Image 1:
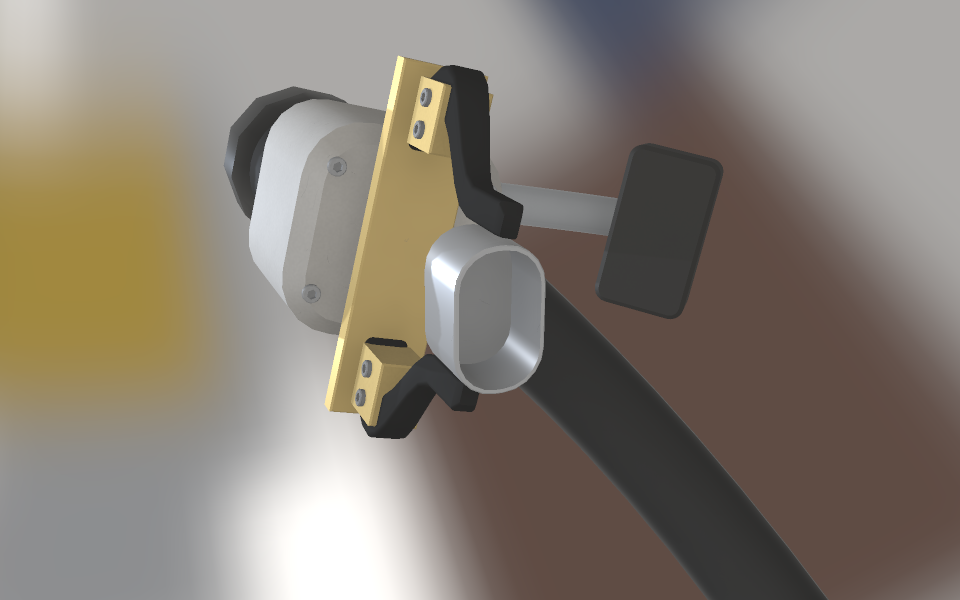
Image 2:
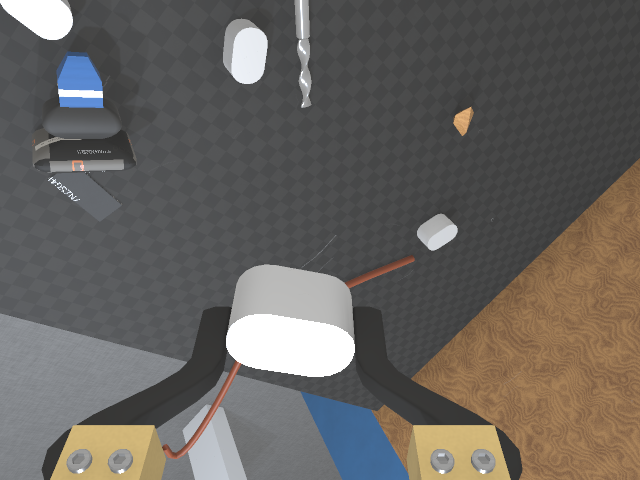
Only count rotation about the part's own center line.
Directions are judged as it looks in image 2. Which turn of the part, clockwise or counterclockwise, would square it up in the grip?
Counterclockwise

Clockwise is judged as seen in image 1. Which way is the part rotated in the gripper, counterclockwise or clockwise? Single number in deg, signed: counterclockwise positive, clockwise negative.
13.5

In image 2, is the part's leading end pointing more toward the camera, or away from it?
Away
